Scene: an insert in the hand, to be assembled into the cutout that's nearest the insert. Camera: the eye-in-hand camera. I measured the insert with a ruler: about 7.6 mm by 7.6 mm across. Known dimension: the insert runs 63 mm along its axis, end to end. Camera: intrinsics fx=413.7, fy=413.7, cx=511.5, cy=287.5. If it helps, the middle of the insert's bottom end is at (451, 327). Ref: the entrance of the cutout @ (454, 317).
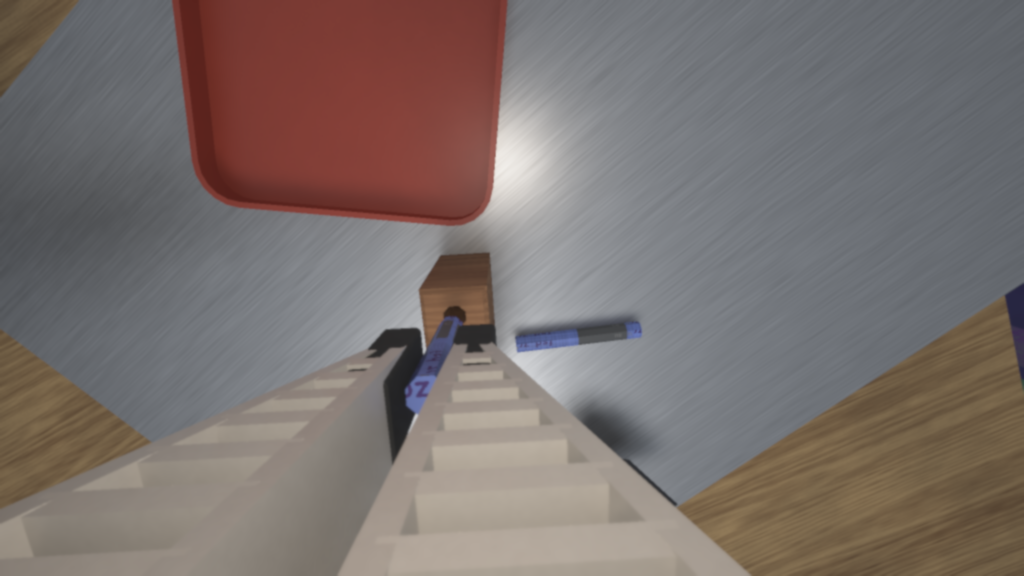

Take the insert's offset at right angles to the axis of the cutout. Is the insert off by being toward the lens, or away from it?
Away from the lens, 1.0 mm.
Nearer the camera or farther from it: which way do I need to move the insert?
Nearer the camera.
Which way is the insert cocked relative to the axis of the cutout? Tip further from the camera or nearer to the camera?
Further
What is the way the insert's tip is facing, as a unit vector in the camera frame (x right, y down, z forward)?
[-0.07, -0.11, 0.99]
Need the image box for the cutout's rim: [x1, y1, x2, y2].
[443, 306, 466, 327]
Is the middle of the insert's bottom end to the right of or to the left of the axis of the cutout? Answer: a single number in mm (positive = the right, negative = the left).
0.0
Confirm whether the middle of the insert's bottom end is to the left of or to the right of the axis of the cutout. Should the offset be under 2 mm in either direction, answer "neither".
neither
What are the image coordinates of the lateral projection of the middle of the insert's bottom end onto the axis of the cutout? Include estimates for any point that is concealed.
(452, 325)
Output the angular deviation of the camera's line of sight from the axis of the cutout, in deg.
22
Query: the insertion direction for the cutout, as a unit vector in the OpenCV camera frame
[-0.03, -0.29, 0.96]
